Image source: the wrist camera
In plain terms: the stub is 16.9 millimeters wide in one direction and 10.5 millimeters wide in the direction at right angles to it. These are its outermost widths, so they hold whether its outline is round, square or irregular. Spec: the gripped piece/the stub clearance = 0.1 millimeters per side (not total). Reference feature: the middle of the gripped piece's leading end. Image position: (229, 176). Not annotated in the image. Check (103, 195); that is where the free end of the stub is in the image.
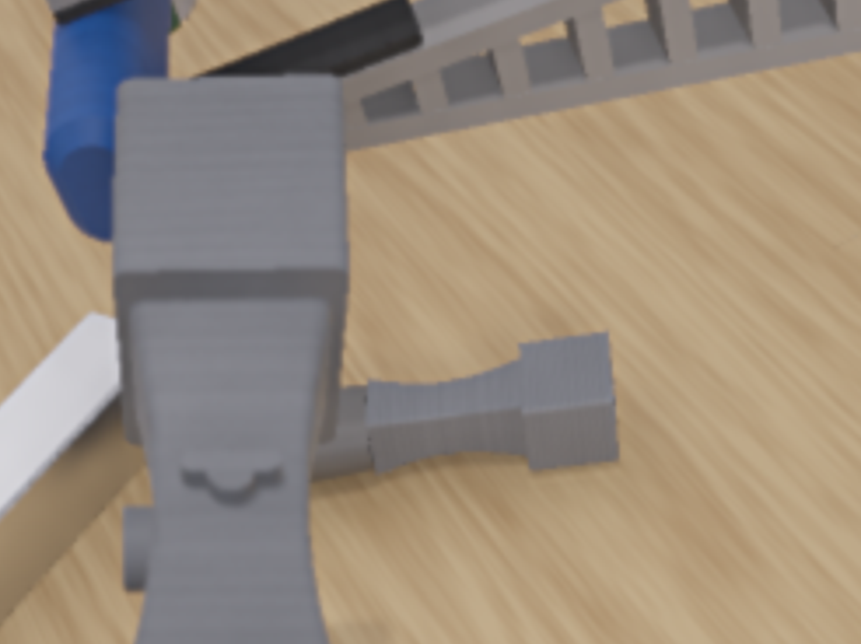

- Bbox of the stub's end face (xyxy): [62, 146, 143, 241]
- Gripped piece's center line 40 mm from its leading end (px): (230, 515)
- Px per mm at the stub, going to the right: 9.6
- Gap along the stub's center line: 2.4 mm
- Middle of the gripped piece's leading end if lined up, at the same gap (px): (102, 210)
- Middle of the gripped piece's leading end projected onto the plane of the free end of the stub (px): (229, 161)

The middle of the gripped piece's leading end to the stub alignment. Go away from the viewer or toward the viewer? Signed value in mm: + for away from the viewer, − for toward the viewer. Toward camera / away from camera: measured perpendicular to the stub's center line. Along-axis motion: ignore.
+4.7

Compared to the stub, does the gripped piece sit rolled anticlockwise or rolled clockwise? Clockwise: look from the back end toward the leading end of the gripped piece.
Clockwise

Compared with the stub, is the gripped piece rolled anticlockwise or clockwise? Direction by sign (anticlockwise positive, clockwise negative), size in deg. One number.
-18.0

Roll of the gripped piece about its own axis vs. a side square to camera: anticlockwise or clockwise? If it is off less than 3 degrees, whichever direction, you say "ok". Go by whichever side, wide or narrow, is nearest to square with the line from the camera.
ok

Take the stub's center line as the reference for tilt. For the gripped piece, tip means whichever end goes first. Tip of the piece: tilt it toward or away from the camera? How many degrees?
Away, 9.2°

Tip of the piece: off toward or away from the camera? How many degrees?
Toward, 9.2°

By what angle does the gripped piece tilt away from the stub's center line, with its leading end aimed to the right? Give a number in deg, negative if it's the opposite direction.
-0.8
